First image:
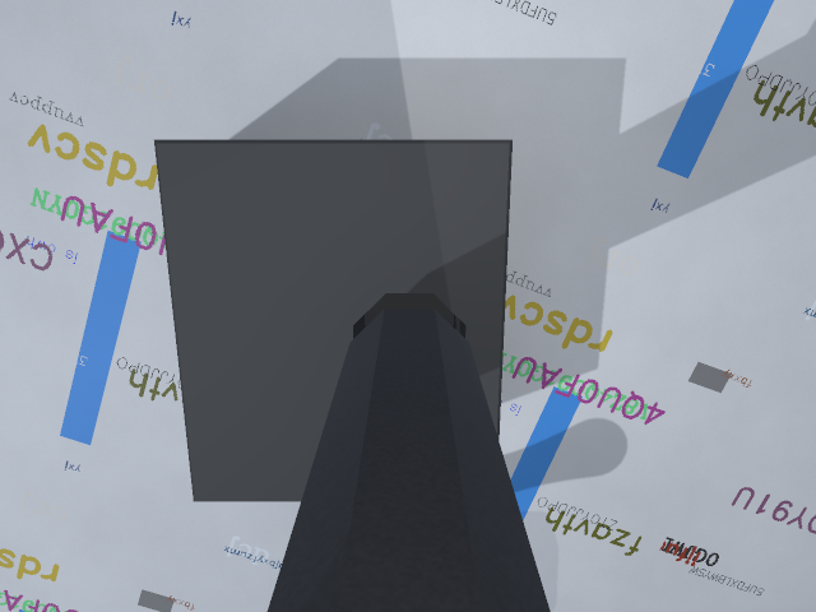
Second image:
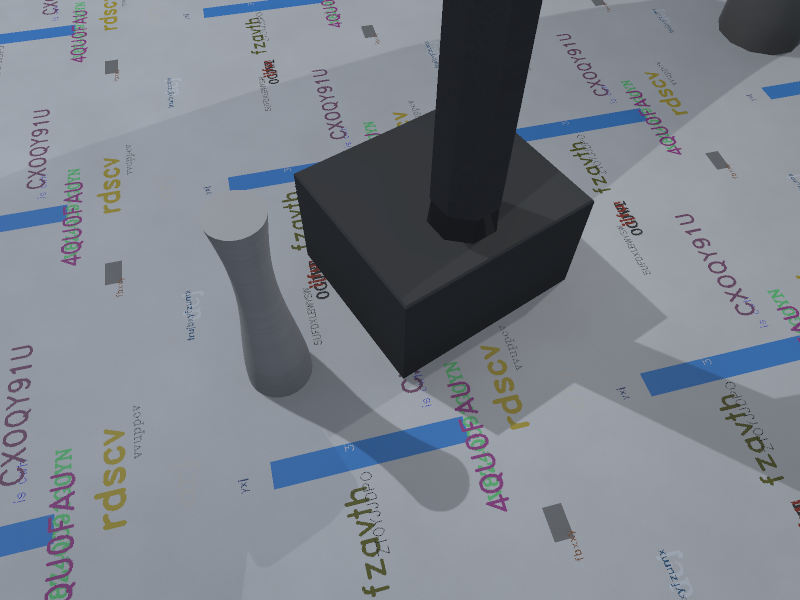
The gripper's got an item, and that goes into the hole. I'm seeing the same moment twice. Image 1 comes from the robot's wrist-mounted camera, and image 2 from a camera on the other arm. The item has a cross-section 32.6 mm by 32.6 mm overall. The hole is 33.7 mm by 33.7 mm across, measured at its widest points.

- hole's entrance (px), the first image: (409, 347)
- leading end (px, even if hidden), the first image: (409, 364)
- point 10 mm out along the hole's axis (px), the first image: (409, 359)
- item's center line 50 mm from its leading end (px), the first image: (409, 455)
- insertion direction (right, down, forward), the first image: [0.00, -0.26, 0.97]
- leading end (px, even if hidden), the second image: (466, 194)
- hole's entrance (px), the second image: (463, 215)
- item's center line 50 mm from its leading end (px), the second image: (478, 107)
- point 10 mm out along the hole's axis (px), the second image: (465, 201)
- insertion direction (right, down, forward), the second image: [-0.02, 0.56, 0.83]
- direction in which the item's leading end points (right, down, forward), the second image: [-0.02, 0.56, 0.83]
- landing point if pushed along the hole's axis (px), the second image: (463, 215)
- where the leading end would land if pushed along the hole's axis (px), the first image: (409, 347)

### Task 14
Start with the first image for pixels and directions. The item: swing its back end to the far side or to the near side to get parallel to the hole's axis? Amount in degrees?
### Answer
0 deg
